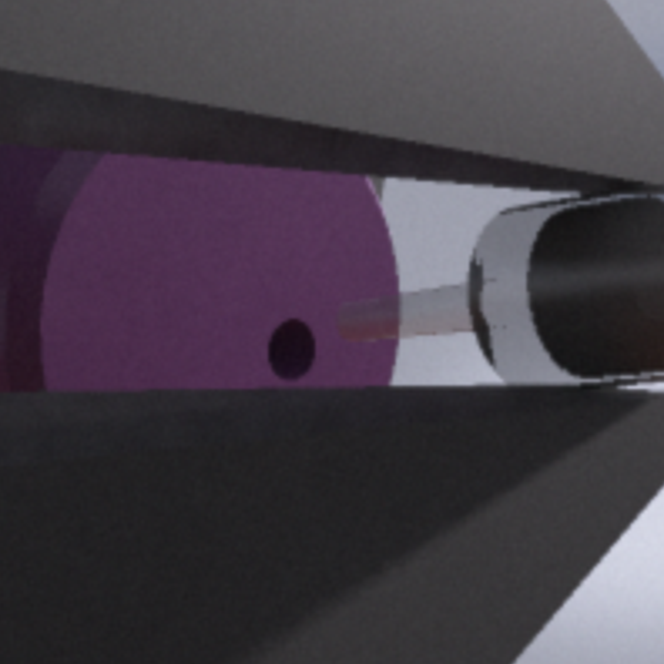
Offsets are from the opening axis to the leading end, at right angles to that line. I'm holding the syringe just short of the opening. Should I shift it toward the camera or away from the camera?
I should shift it away from the camera.
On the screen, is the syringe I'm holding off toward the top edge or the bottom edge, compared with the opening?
top
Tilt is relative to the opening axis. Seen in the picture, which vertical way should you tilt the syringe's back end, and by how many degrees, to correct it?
Down, 7°
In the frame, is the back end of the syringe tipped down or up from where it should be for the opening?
up
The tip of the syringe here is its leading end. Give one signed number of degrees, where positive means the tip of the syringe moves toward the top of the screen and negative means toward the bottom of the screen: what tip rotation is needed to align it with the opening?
7
